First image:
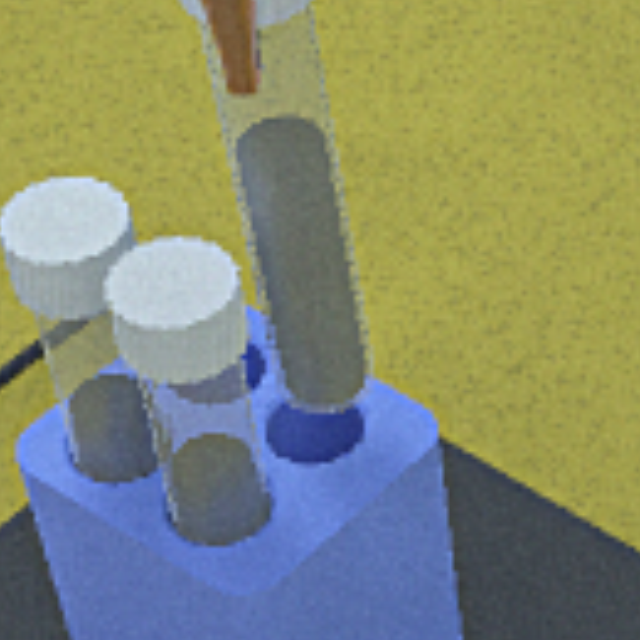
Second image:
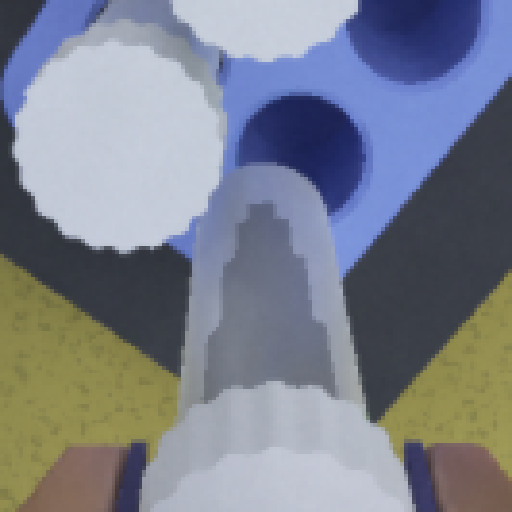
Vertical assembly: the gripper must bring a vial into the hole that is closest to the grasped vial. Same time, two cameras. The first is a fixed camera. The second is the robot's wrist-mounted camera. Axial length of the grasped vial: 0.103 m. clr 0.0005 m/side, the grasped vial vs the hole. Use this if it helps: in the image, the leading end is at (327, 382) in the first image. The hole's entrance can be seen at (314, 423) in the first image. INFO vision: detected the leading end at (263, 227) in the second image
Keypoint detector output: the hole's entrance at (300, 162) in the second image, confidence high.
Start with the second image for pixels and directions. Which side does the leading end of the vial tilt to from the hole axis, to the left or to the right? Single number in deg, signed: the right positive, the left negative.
-1.2
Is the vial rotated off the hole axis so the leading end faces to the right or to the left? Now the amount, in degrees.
Left, 1.2°
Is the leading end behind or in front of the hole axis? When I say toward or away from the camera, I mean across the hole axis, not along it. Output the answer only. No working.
Behind
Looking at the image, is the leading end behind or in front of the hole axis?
Behind
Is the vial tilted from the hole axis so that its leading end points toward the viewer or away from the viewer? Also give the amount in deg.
Away, 1.6°
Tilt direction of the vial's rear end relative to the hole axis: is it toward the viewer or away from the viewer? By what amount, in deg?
Toward, 1.6°
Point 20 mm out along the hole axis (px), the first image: (301, 350)
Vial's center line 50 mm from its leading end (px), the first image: (286, 176)
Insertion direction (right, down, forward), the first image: [-0.01, 0.61, 0.79]
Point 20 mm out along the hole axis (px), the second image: (302, 199)
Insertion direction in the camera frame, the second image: [0.01, -0.48, 0.88]
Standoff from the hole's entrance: 17 mm
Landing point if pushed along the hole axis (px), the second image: (264, 194)
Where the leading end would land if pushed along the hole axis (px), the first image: (337, 443)
